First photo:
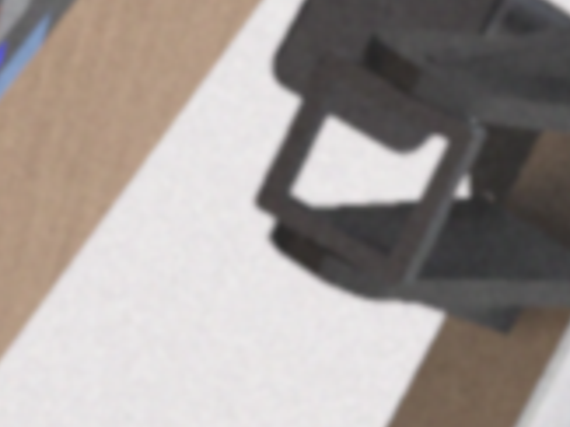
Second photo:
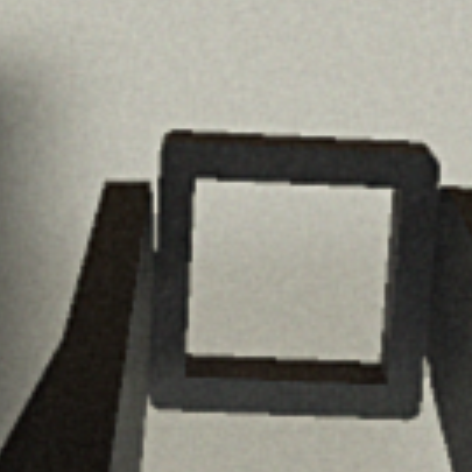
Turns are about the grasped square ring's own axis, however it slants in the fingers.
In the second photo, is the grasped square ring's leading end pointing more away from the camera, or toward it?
away

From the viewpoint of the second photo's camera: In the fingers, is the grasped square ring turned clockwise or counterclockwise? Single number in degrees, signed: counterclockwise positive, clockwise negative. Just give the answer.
-2

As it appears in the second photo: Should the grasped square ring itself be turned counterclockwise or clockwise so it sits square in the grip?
counterclockwise
